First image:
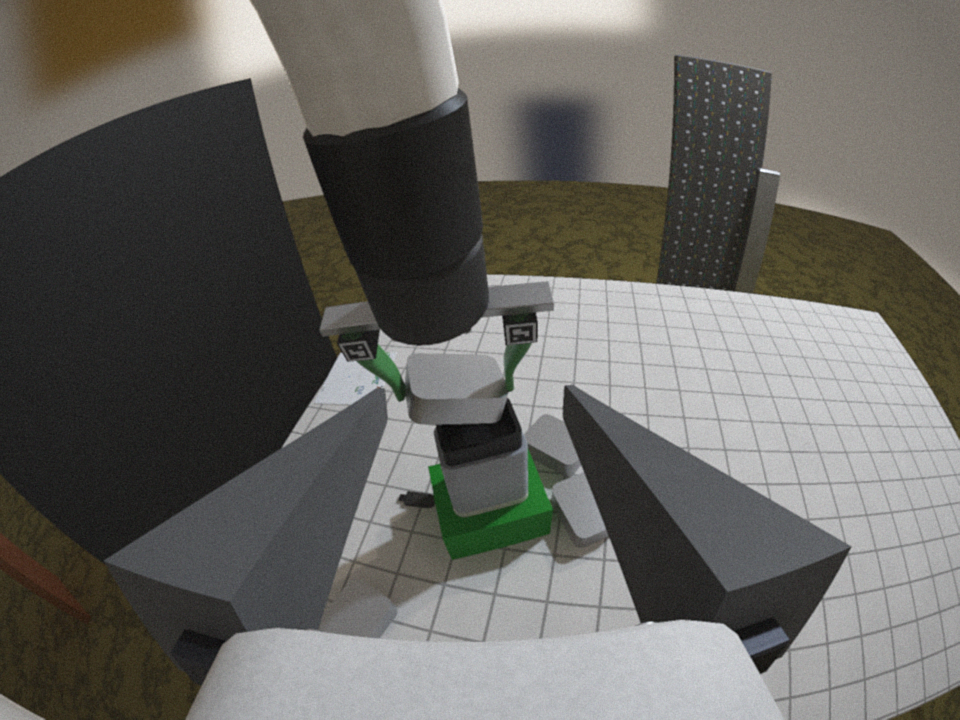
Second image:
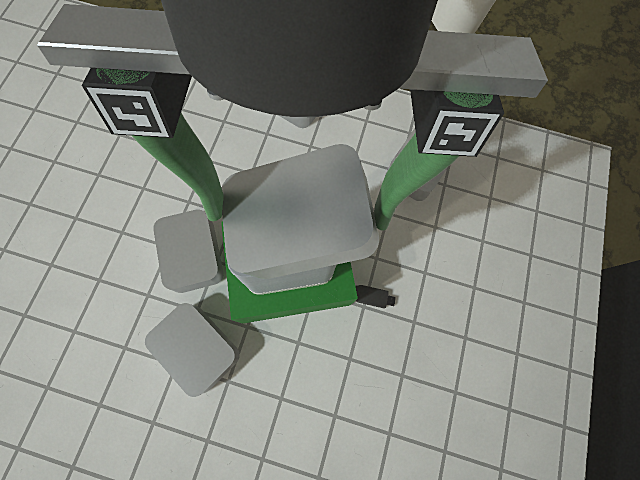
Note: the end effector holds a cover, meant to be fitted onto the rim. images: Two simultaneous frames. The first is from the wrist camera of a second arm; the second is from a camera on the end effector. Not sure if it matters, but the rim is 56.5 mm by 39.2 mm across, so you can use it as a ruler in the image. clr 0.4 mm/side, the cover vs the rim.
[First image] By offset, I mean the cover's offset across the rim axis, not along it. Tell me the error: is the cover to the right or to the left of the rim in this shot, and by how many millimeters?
To the left, 13.9 millimeters

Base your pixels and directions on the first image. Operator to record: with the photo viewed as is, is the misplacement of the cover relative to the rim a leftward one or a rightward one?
Leftward

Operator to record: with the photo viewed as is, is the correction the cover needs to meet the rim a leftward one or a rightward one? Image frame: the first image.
Rightward

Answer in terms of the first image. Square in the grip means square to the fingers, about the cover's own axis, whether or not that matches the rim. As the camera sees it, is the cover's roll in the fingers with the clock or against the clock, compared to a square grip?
against the clock

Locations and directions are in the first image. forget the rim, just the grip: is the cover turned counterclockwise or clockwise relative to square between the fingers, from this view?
counterclockwise

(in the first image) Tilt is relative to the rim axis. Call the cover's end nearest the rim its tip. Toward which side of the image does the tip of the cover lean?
Left

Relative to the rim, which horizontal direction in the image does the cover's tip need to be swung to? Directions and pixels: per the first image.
Right

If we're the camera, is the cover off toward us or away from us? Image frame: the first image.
away from us
